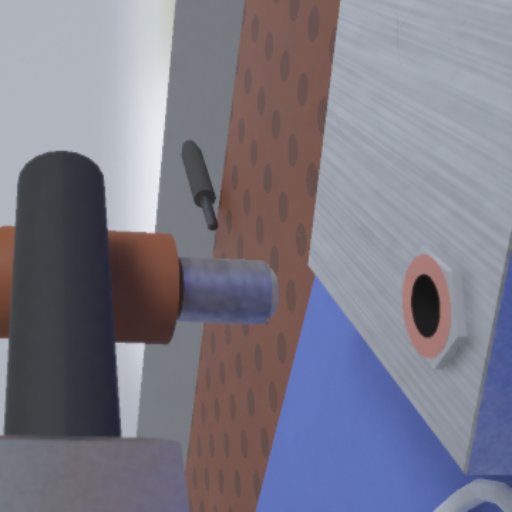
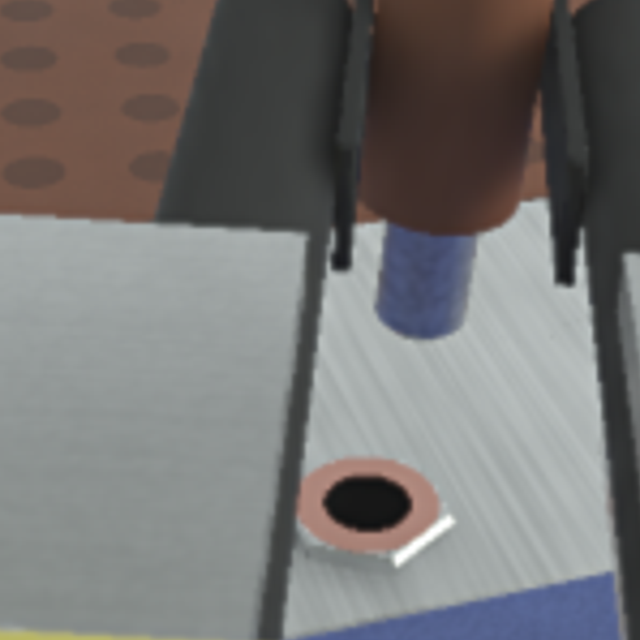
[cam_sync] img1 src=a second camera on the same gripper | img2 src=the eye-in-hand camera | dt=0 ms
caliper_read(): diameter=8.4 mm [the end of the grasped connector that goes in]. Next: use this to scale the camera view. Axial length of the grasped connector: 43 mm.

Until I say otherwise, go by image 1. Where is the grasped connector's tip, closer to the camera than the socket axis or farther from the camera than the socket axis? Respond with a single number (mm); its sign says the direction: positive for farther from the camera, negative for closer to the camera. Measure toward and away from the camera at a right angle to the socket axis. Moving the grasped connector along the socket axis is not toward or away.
-3.4
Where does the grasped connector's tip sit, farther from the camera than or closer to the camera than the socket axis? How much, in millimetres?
3.4 mm closer
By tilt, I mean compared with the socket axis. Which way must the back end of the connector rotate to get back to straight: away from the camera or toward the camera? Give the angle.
Away from the camera, 2°
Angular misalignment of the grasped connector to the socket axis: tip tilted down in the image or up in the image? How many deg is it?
2 degrees down
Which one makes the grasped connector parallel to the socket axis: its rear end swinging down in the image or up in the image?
down
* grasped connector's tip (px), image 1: [271, 292]
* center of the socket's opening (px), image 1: [425, 305]
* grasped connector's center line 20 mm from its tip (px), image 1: [121, 286]
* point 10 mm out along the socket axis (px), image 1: [353, 305]
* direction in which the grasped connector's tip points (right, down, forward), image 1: [1.00, 0.05, 0.07]
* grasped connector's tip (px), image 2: [418, 322]
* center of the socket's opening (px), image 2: [367, 503]
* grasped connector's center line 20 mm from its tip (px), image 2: [445, 132]
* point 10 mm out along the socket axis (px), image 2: [372, 420]
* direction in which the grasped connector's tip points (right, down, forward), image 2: [-0.12, 0.87, 0.48]
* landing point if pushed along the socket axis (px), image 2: [404, 513]
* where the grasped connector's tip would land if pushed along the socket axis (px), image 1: [436, 293]
